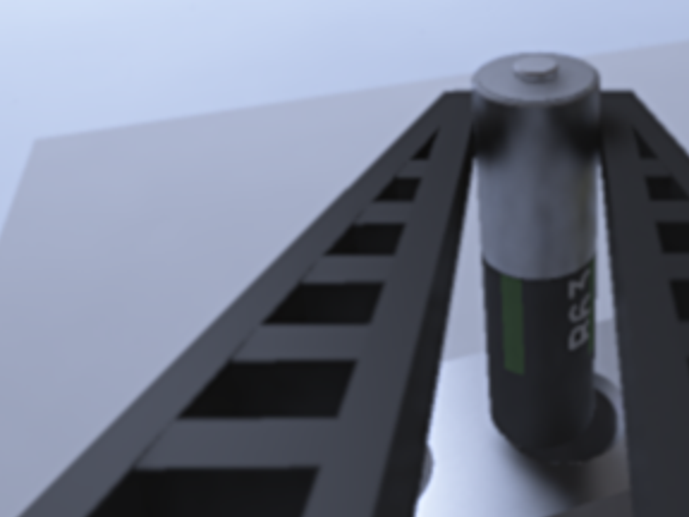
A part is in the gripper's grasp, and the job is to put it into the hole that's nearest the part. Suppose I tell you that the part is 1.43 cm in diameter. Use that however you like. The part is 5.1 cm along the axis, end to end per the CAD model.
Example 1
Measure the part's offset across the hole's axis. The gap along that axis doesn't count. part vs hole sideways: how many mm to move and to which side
3.0 mm, right
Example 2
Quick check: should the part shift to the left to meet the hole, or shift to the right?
It should shift to the right.
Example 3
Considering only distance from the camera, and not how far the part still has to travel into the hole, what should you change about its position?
Move it farther from the camera
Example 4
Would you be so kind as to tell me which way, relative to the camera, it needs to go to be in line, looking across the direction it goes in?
Away from the camera
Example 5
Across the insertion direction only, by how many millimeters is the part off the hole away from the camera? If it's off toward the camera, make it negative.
-1.6 mm
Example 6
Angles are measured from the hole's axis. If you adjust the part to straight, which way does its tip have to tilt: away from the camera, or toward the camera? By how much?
Toward the camera, 3 degrees
